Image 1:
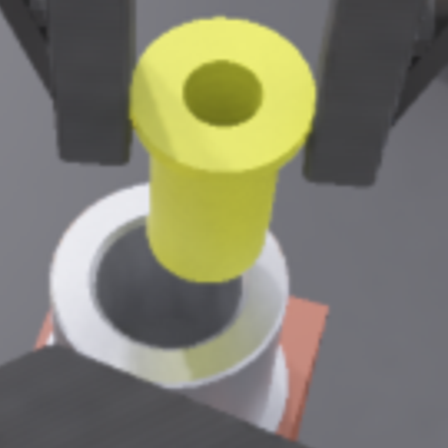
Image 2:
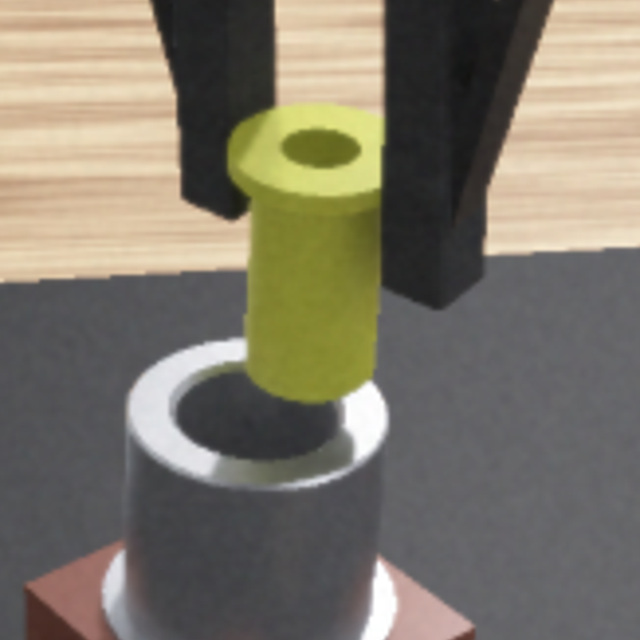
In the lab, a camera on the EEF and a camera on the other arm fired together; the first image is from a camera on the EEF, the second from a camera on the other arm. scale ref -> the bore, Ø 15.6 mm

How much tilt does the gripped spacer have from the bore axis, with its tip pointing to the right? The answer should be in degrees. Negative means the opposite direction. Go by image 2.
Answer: 0
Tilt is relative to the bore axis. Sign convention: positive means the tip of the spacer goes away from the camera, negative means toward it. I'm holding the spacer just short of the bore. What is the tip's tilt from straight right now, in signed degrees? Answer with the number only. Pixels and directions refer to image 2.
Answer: 2
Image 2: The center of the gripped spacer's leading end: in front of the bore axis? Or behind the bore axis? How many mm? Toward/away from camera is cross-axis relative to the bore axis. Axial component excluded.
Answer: behind, 0.6 mm
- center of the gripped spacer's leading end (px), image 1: (207, 230)
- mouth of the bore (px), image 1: (169, 279)
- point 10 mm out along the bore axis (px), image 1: (171, 228)
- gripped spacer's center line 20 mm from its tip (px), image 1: (220, 116)
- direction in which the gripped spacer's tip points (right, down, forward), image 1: [0.01, 0.40, 0.92]
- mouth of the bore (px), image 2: (257, 408)
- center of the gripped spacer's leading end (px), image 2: (309, 364)
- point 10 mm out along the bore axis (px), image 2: (261, 320)
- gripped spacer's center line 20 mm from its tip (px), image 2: (318, 182)
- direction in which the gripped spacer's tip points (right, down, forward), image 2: [-0.01, 0.85, 0.52]
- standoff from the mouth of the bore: 5.0 mm
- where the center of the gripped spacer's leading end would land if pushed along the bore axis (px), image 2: (306, 408)
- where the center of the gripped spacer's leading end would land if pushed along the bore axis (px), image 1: (204, 256)
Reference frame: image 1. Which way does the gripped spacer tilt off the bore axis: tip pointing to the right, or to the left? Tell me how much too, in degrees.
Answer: left, 1 degree
